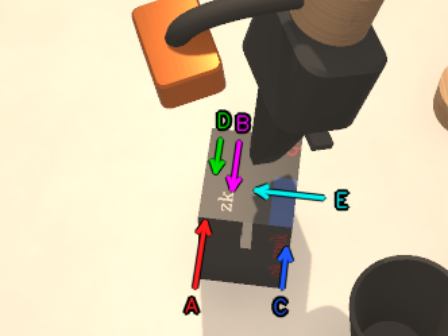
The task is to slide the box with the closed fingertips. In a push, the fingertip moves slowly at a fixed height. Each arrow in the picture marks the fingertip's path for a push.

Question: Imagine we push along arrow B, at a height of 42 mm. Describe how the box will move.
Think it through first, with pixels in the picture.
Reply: The push goes from [239, 142] to [232, 189].
In the picture, it goes mostly down.
The center of mass is at [249, 211]. Projected to the push's height, it's at [248, 216].
The push's line passes left of the center of mass.
Pushing down, left of the center of mass, turns it counterclockwise.
Answer: It slides, and turns counterclockwise by about 10° (seen from above).
